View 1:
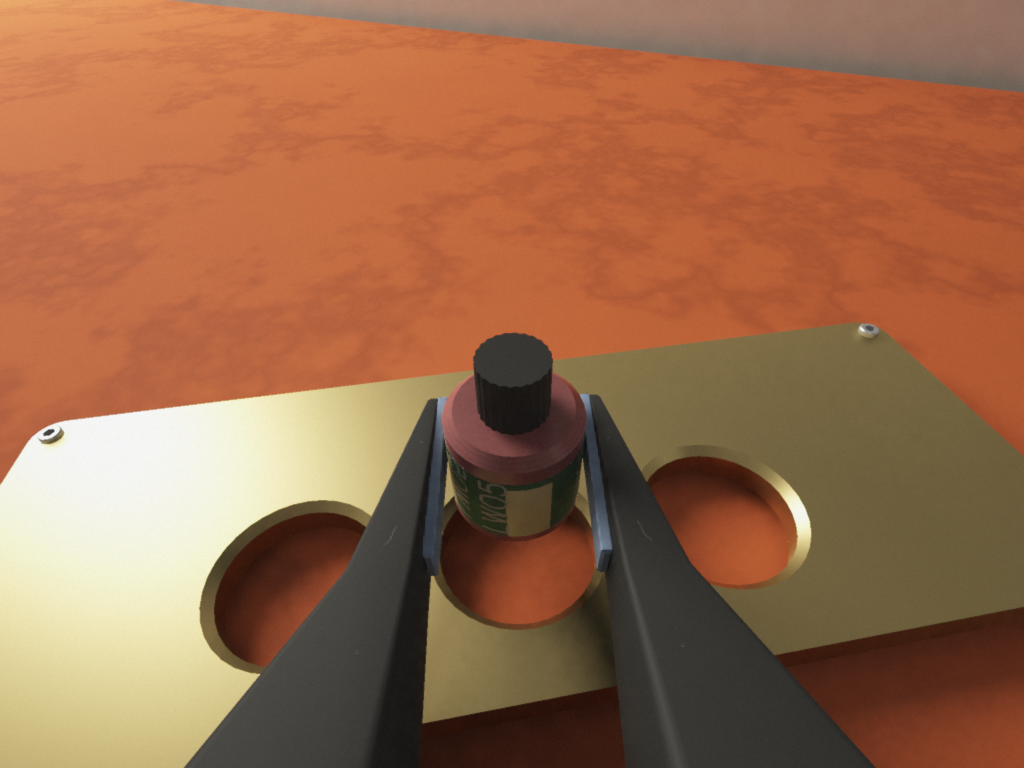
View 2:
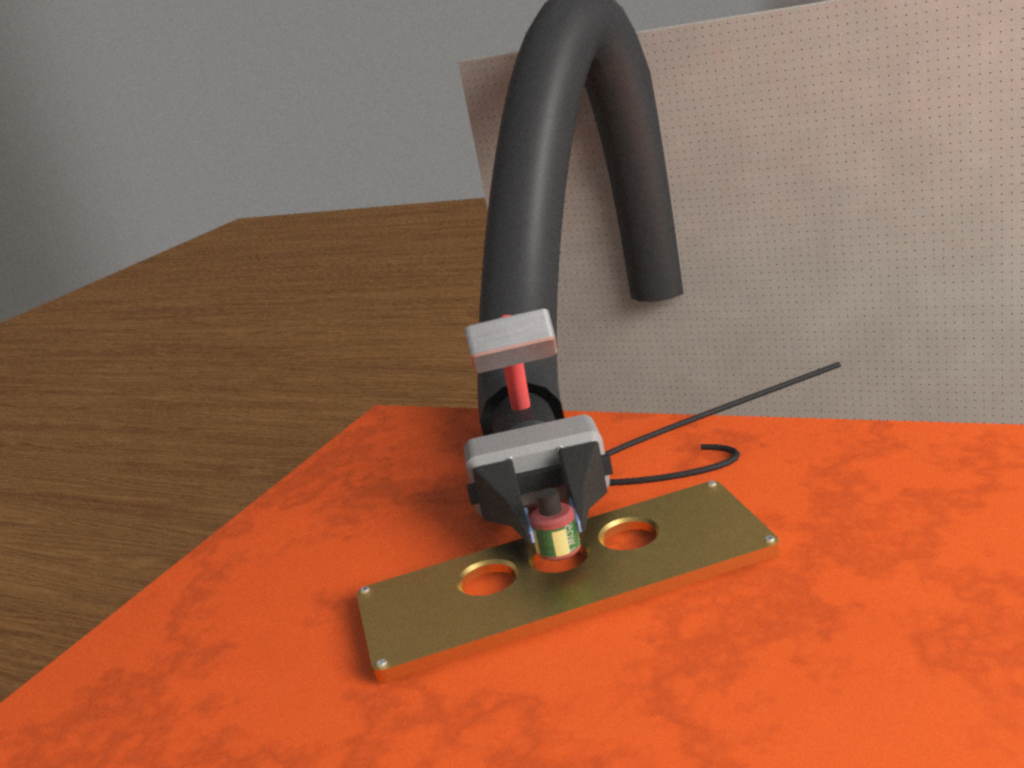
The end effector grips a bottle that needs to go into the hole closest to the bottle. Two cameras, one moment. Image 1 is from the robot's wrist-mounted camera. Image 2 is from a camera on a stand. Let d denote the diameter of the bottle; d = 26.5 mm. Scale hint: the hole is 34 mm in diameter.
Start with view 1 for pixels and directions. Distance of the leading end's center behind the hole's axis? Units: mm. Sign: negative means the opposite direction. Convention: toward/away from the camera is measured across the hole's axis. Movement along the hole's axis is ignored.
8
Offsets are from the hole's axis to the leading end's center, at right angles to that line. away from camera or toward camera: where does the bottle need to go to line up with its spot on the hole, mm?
toward camera, 8 mm
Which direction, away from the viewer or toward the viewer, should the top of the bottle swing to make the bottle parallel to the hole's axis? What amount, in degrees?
4° away
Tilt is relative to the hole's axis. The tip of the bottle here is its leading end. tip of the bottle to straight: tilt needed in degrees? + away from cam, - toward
-4°
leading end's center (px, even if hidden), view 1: [515, 490]
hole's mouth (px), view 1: [517, 541]
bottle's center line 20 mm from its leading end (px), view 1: [514, 431]
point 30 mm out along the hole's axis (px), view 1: [515, 449]
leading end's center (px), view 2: [559, 551]
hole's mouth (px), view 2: [559, 554]
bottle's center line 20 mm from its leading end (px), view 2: [553, 522]
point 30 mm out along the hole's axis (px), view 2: [550, 512]
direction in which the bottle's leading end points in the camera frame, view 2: [0.19, 0.93, 0.32]
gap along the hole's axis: 7 mm
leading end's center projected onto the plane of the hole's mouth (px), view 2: [561, 561]
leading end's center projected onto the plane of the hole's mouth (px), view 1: [516, 509]
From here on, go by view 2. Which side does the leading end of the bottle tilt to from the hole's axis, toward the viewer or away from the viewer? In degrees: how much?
4° toward
